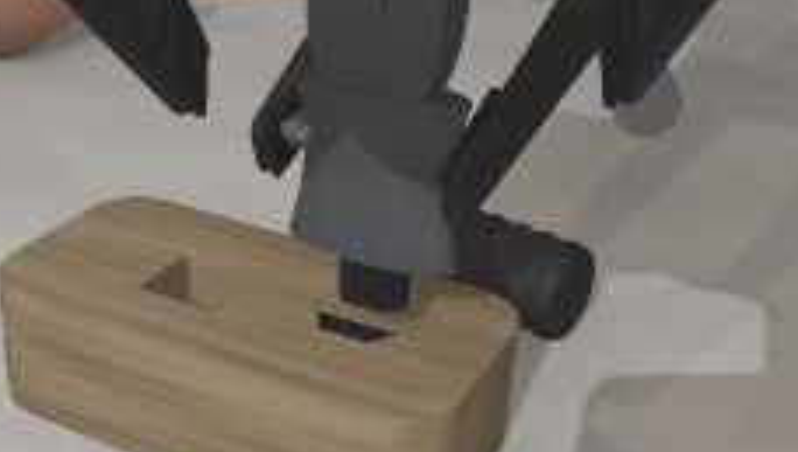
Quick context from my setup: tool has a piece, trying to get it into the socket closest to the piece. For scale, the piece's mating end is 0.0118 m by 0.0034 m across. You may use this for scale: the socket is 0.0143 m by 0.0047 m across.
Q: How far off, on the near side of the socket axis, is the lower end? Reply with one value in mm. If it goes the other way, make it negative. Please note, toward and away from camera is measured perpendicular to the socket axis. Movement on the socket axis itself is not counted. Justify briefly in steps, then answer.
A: Lower end at (367, 303), socket at (350, 328)
Gap along the axis ≈ 6.6 mm
Pushed straight in, it lands at (365, 341)
Its miss has a component of 11.8 px to the near side
Scale that way ≈ 3.38 px/mm
Offset = 11.8 / 3.38 = 3.5 mm
Answer: 3.5
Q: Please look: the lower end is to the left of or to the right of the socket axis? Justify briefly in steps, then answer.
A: Lower end at (367, 303), socket at (350, 328)
Gap along the axis ≈ 6.6 mm
Pushed straight in, it lands at (365, 341)
Its miss has a component of 15.4 px right
Scale that way ≈ 6.58 px/mm
Offset = 15.4 / 6.58 = 2.3 mm
Answer: right
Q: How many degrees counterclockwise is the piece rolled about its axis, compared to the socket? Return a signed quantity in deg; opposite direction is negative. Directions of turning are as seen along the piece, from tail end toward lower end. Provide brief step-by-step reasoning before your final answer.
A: Across its lower end, its midline runs from (335, 293) to (400, 312)
Matched to the socket, that would run from (335, 293) to (400, 312)
So it's rolled about 0°
Answer: 0
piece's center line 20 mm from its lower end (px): (375, 179)
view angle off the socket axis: 59°
